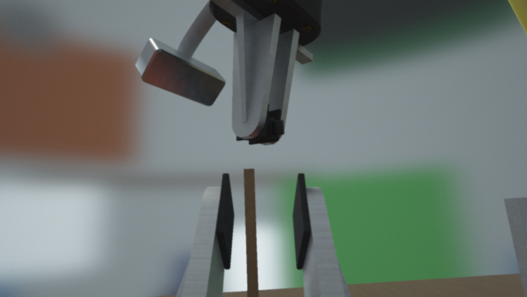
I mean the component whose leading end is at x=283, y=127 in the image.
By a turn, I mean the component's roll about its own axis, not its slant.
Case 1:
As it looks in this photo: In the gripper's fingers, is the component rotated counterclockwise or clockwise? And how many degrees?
16° counterclockwise
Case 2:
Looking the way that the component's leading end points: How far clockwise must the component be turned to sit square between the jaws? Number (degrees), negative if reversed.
-16
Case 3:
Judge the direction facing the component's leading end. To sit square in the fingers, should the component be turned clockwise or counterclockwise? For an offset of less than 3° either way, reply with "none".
Clockwise
